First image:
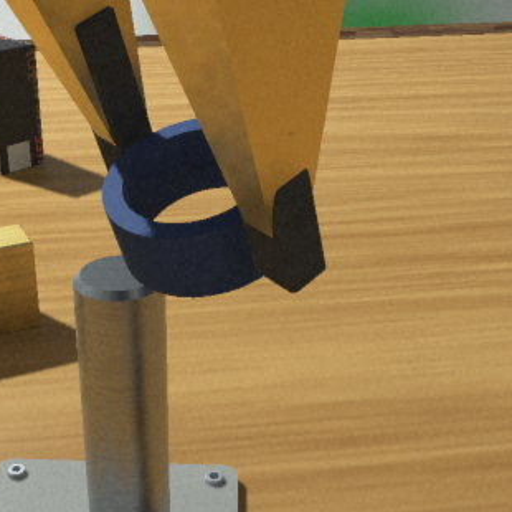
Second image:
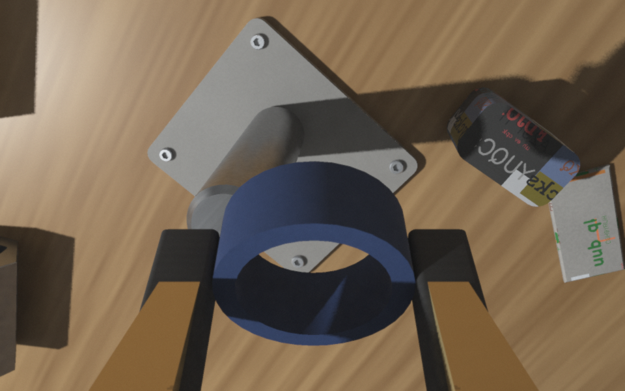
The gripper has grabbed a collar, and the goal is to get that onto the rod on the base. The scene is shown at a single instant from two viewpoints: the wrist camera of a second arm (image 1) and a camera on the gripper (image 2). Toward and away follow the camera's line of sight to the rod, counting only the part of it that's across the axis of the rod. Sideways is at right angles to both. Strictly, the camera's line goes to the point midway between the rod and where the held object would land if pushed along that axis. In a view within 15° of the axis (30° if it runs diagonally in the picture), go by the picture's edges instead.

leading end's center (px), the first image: [210, 232]
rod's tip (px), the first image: [118, 272]
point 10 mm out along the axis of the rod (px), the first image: [116, 221]
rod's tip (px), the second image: [226, 227]
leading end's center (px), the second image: [313, 229]
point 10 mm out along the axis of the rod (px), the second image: [213, 253]
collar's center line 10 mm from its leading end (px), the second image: [313, 278]
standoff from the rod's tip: 12.1 mm
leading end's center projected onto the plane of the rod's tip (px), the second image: [319, 199]
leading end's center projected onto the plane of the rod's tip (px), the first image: [210, 298]

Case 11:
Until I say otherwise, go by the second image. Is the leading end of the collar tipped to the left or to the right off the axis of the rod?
left

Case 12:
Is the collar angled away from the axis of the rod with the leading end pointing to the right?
no

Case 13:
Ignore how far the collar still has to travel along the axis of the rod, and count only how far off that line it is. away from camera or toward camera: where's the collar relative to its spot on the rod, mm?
toward camera, 12.3 mm

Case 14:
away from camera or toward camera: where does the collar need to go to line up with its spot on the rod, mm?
away from camera, 12.3 mm

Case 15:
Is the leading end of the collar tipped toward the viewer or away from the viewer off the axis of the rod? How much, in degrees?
toward, 18 degrees

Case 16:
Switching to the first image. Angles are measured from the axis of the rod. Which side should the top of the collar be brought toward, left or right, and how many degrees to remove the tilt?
Right, 14°
